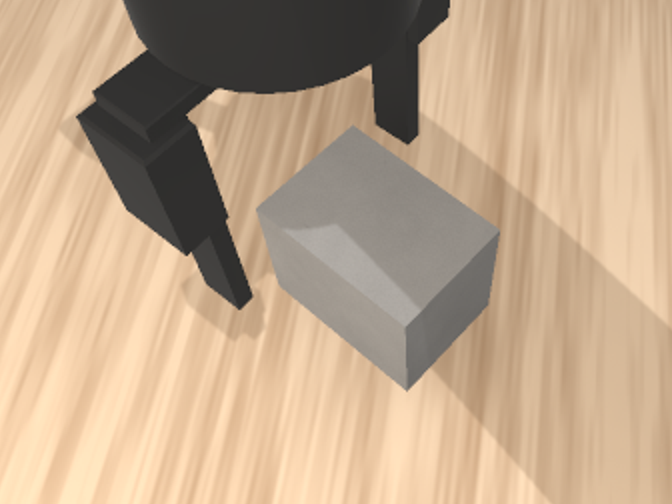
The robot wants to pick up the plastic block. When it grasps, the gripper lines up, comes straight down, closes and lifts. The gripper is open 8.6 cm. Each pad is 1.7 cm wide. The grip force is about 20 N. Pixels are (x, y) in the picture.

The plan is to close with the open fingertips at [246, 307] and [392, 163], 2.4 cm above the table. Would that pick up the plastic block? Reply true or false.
true
